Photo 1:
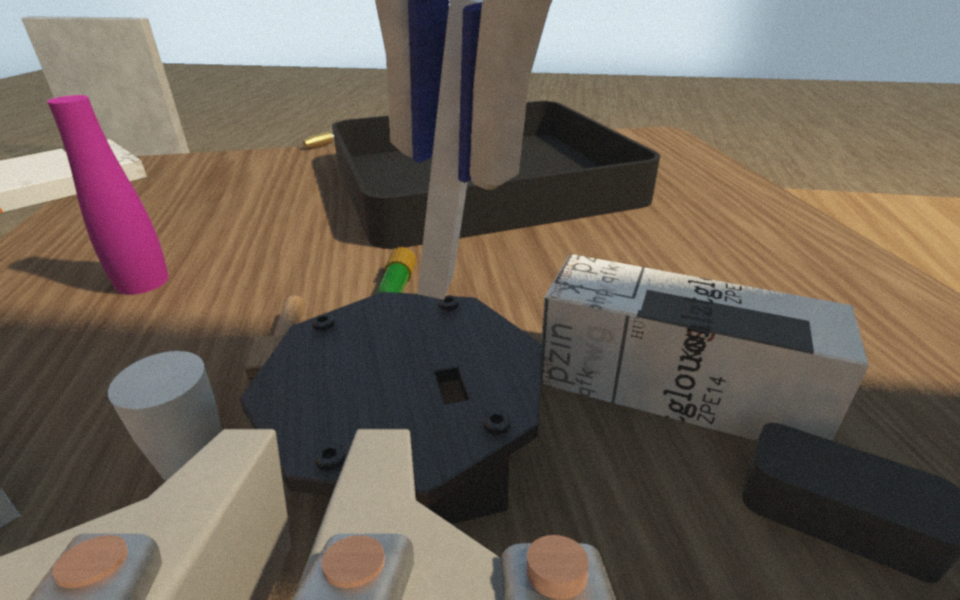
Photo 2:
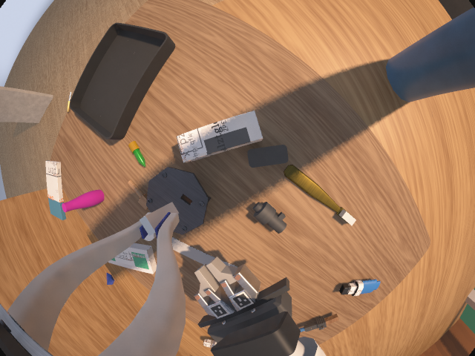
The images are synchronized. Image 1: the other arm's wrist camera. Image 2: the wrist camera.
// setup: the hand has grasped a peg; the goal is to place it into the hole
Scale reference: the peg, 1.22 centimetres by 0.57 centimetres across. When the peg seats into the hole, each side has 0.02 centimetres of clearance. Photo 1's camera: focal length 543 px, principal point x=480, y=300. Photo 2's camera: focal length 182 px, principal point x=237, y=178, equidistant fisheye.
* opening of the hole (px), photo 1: x=451, y=384
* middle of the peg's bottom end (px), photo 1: x=436, y=282
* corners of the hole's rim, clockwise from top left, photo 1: x=434, y=370, x=457, y=366, x=469, y=399, x=444, y=403
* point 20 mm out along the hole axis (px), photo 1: x=448, y=318
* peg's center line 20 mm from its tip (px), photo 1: x=447, y=197
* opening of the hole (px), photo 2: x=186, y=199
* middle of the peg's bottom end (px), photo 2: x=173, y=209
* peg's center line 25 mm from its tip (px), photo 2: x=163, y=215
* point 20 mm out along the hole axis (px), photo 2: x=178, y=205
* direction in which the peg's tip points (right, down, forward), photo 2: [-0.03, -0.04, 1.00]
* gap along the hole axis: 29 mm
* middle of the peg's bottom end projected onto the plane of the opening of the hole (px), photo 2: x=184, y=200
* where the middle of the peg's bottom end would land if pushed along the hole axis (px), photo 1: x=442, y=384
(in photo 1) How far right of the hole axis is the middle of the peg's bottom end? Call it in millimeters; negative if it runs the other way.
-2
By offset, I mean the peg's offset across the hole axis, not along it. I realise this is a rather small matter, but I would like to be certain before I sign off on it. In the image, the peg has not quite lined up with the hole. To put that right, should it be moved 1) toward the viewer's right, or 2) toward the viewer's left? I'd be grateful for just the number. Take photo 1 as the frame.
1
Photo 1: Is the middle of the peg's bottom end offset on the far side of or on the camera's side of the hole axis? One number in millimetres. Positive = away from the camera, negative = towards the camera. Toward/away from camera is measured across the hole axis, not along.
0
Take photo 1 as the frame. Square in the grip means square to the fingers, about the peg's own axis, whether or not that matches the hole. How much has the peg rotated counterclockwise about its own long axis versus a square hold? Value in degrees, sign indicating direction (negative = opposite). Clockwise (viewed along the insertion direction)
30
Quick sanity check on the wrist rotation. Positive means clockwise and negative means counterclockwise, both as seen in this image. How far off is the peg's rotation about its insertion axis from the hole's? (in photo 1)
23°
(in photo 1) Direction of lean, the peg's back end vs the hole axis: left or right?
right
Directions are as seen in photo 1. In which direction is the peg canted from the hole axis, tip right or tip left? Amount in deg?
9° left
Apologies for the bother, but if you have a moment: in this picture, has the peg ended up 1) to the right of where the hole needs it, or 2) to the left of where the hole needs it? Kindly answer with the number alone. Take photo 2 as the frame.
2
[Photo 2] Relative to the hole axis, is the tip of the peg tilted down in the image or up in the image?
down
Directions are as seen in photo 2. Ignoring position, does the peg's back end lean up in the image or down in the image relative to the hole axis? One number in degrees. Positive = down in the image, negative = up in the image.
-6
